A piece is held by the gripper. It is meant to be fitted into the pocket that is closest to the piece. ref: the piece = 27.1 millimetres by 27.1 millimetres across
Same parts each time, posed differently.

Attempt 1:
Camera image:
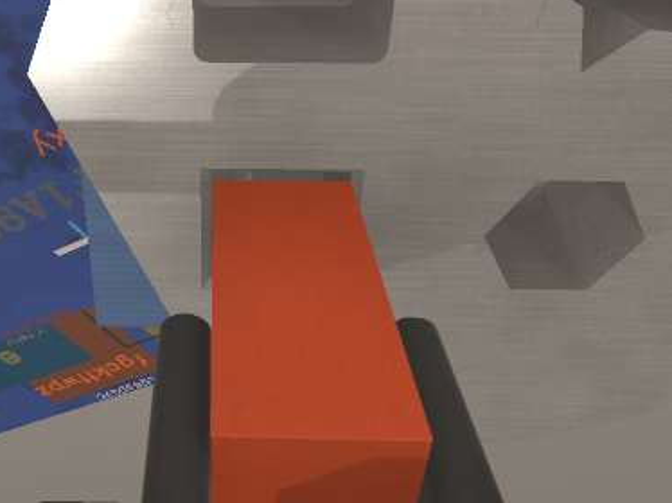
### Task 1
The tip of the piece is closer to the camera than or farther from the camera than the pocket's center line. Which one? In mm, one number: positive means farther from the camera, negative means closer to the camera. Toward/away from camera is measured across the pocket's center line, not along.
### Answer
0
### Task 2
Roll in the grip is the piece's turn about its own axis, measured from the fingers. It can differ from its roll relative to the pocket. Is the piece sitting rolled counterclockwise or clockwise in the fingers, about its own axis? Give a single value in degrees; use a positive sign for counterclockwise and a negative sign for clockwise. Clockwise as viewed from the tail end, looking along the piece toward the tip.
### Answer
0
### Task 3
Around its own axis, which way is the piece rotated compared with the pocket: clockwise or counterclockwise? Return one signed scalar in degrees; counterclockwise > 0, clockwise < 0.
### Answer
0
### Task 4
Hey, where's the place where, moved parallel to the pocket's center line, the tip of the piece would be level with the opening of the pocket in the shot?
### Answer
[278, 233]

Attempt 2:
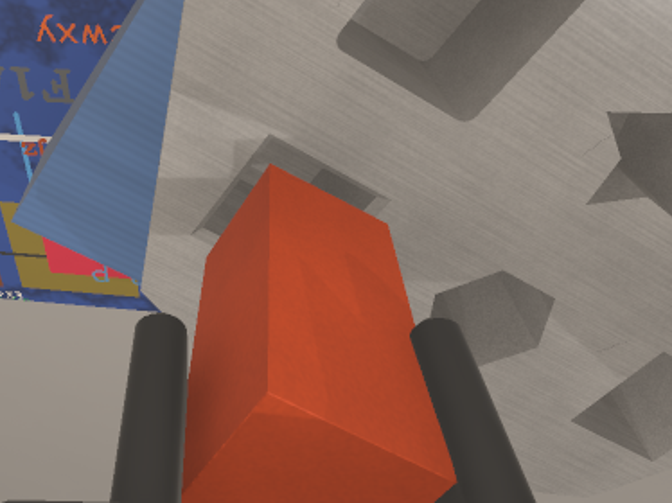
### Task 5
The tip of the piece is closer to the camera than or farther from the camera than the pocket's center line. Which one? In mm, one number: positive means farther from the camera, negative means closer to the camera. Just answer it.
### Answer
-2
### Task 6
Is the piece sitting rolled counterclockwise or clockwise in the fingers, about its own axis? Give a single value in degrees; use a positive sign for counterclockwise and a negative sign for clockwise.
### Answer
-28
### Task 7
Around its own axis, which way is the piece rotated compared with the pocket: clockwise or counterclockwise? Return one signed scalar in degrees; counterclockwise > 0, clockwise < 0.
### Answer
+4
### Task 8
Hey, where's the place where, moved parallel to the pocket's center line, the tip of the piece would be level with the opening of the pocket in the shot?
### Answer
[289, 209]

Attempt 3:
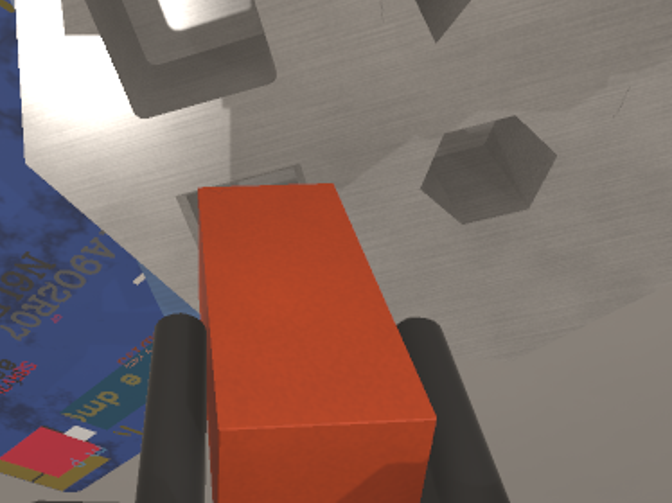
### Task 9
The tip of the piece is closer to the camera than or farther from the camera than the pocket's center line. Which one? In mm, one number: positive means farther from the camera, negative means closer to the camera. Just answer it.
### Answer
-18
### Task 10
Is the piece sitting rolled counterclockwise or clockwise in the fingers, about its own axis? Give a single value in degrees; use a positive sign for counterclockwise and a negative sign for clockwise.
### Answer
0
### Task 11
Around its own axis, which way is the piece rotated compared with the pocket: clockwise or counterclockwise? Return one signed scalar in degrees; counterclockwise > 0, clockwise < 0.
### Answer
-18
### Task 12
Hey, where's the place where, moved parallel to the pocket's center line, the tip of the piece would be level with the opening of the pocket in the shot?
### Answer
[256, 170]

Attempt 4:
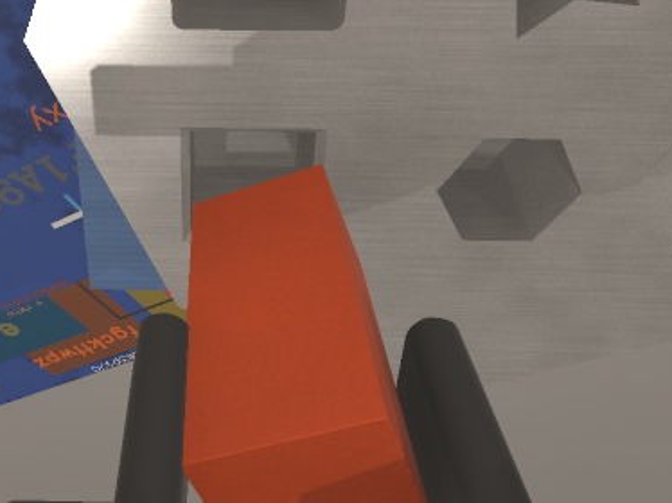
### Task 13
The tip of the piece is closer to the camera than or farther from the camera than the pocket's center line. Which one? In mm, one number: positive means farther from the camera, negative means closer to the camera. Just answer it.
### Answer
+1
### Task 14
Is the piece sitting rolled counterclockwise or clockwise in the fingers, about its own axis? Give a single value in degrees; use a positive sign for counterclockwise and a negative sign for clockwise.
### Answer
+22
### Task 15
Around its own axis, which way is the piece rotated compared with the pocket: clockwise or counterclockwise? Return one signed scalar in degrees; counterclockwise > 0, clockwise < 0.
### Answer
+22
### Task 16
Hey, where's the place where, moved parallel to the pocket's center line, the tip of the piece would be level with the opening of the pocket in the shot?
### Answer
[272, 189]
